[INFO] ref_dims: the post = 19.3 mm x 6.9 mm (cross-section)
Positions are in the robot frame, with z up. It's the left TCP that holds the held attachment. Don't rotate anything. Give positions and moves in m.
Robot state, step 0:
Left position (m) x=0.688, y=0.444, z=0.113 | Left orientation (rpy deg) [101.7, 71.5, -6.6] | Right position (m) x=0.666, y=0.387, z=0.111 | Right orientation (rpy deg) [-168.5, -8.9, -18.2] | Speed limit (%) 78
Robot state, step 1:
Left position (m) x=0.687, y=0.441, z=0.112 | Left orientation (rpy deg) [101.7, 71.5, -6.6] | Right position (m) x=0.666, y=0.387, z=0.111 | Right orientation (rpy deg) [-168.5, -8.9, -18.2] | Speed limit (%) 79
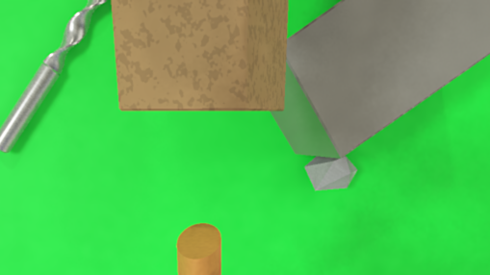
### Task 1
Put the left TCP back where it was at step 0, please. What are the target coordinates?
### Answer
x=0.688, y=0.444, z=0.113
